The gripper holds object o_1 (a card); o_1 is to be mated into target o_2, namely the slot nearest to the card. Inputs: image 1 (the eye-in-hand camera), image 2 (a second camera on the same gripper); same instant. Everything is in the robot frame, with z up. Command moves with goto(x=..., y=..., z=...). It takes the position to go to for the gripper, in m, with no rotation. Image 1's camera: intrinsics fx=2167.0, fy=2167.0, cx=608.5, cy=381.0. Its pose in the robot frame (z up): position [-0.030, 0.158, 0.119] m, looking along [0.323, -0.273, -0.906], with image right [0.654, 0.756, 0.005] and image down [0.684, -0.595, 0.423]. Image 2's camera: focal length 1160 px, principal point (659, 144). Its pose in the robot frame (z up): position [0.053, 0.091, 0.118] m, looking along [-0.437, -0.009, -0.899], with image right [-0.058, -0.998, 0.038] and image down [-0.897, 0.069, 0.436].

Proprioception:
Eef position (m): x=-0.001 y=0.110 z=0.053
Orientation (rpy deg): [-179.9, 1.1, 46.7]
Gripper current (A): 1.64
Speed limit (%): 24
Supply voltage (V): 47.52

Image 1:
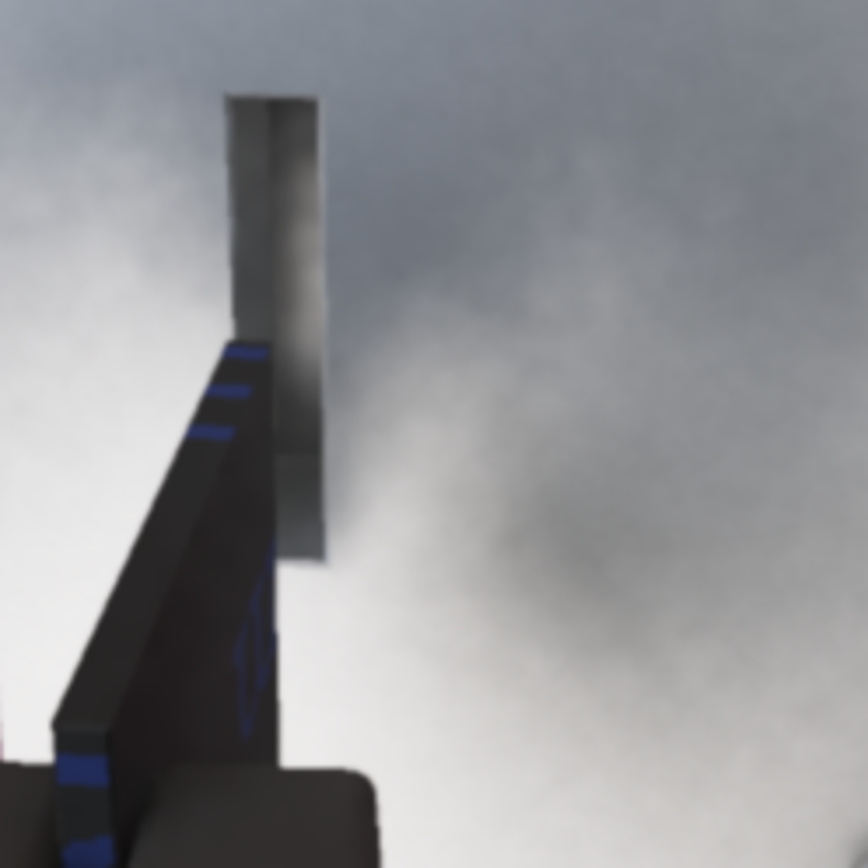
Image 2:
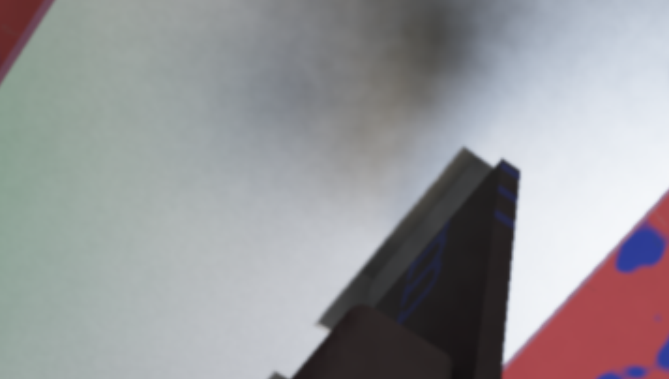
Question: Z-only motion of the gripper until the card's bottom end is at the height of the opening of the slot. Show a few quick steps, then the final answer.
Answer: Now at x=-0.001 y=0.110 z=0.053
Move by x=0.000 y=0.000 z=-0.010
x: -0.001 + 0.000 = -0.001
y: 0.110 + 0.000 = 0.110
z: 0.053 - 0.010 = 0.043
Final answer: goto(x=-0.001, y=0.110, z=0.043)

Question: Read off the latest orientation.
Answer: [-179.9, 1.1, 46.7]

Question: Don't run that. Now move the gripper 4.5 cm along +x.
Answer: goto(x=0.044, y=0.110, z=0.053)
